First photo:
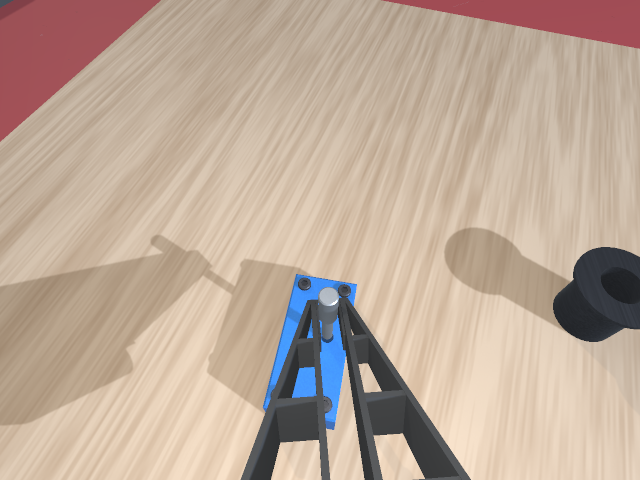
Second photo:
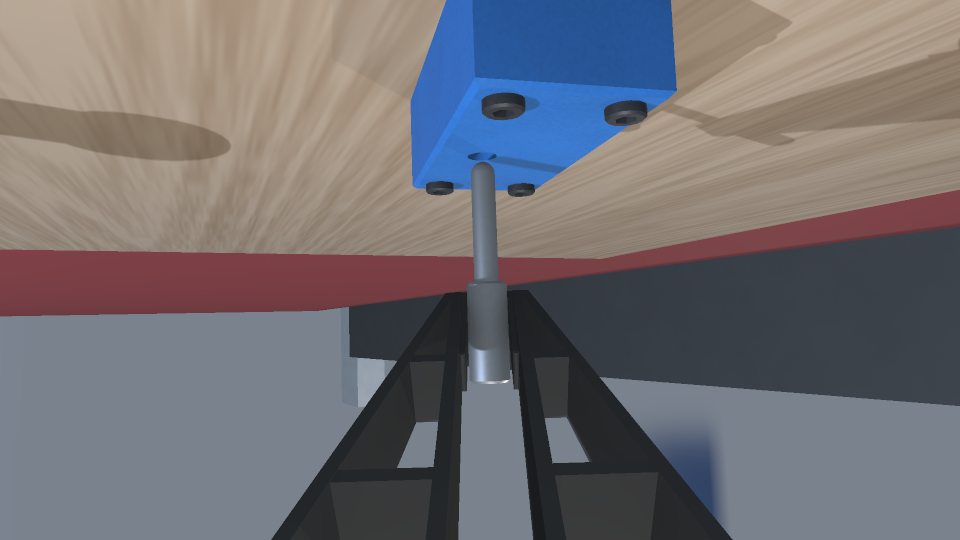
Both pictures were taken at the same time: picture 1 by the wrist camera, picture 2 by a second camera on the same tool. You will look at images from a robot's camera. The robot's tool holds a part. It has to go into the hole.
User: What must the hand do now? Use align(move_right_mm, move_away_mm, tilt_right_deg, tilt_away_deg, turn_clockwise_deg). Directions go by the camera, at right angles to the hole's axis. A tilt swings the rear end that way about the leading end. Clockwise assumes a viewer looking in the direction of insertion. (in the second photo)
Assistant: align(0.0, 0.0, 0, 0, 0)
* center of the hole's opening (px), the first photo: (327,336)
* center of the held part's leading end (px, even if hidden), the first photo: (327,335)
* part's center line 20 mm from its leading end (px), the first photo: (327,318)
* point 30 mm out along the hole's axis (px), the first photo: (328,310)
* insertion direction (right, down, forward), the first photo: [0.00, 0.54, 0.84]
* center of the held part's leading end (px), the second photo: (482,162)
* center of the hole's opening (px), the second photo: (482,156)
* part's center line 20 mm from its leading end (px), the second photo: (485,265)
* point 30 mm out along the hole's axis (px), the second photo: (487,312)
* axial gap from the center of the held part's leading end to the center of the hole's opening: 0.11 cm
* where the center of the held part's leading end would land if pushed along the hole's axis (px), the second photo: (482,156)
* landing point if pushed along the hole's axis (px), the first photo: (327,336)
